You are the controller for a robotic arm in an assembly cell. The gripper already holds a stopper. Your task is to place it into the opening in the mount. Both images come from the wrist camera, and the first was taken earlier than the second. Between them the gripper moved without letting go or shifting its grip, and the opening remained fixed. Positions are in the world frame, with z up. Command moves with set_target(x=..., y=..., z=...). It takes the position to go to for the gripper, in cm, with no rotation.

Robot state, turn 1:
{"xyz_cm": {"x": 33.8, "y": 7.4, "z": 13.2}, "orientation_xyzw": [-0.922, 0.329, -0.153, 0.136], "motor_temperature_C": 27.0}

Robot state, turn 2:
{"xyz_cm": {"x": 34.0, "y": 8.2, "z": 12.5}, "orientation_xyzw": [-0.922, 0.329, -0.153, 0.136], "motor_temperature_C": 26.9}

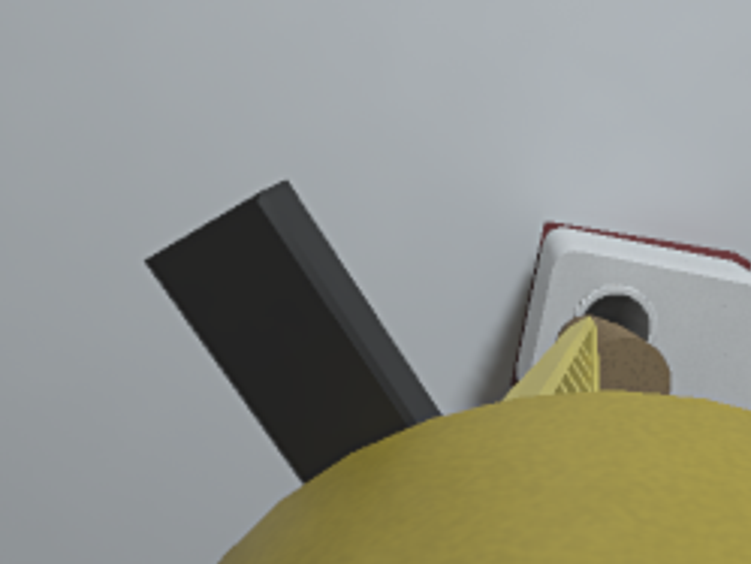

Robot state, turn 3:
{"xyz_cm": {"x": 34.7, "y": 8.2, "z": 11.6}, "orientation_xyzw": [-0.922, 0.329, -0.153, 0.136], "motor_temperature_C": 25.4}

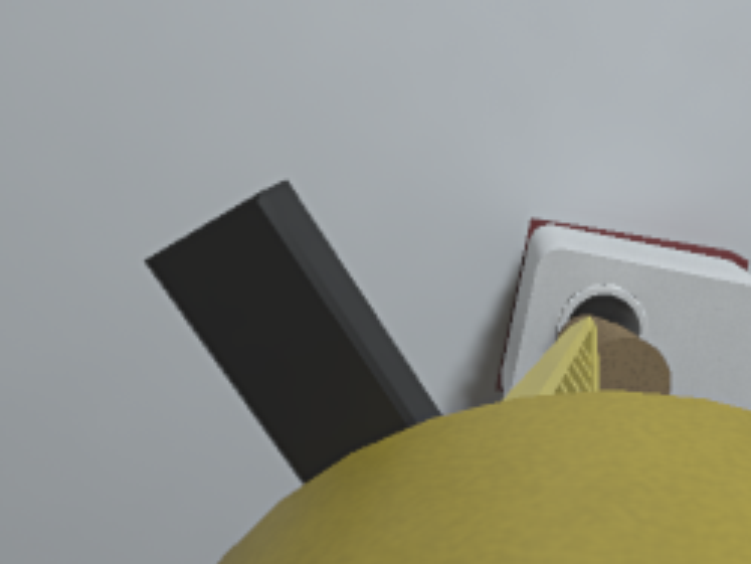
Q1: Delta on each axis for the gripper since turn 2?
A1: {"x": 0.7, "y": 0.0, "z": -0.9}
